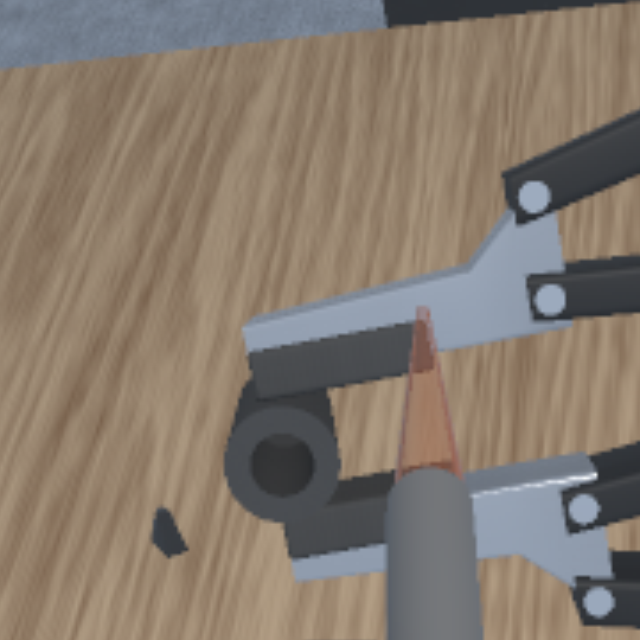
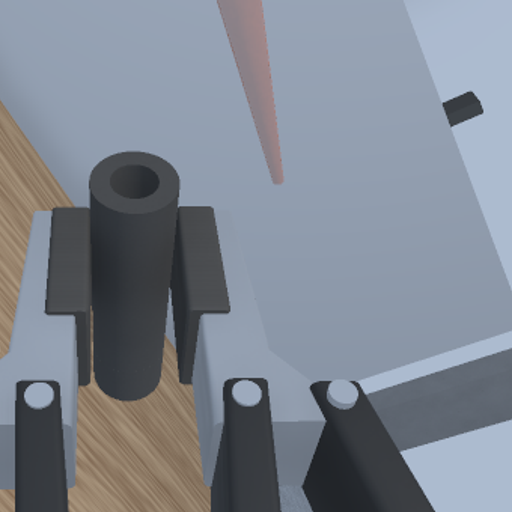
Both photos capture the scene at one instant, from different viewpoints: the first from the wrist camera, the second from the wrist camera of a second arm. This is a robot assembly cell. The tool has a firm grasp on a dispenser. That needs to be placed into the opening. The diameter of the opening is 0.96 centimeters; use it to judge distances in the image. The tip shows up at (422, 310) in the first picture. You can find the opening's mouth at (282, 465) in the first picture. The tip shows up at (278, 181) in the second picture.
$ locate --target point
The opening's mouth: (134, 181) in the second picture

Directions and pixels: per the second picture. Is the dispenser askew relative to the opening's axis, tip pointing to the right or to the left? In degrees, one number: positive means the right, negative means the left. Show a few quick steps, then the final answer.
Tip at (278, 181)
20 mm back along its center line: (253, 65)
If it were straight, that would be at (304, 67)
The difference has a component of 50.2 px to the left
At about 7.79 px/mm, that's 50.2 / 7.79 = 6.4 mm
Its rear end leans asin(6.4 / 20) = 19° that way, so its tip points to the right
=> 19
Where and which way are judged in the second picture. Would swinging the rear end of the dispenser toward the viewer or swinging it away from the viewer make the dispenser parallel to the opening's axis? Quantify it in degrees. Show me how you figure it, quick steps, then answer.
If it were straight, the dispenser would be seen about 48° from end-on
It's seen about 51° from end-on
Its rear end leans 51 - 48 = 3° away from the viewer, so its tip points toward the viewer
=> toward, 3°
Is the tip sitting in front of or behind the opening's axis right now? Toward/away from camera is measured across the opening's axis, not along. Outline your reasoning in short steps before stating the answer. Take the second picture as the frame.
Tip at (278, 181), opening at (134, 181)
Gap along the axis ≈ 22.0 mm
Pushed straight in, it lands at (256, 275)
Its miss has a component of 78.4 px toward the viewer
Scale that way ≈ 4.01 px/mm
Offset = 78.4 / 4.01 = 19.6 mm
=> in front
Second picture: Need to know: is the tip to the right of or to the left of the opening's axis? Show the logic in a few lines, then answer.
Tip at (278, 181), opening at (134, 181)
Gap along the axis ≈ 22.0 mm
Pushed straight in, it lands at (256, 275)
Its miss has a component of 132.0 px to the right
Scale that way ≈ 5.56 px/mm
Offset = 132.0 / 5.56 = 23.7 mm
=> right
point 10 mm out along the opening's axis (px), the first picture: (281, 476)
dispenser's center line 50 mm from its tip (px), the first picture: (429, 489)
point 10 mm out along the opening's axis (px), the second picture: (136, 141)
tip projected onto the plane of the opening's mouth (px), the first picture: (412, 300)
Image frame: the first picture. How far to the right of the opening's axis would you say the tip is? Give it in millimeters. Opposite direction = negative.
19.4
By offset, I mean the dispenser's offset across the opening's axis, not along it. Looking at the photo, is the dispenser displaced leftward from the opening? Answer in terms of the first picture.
No
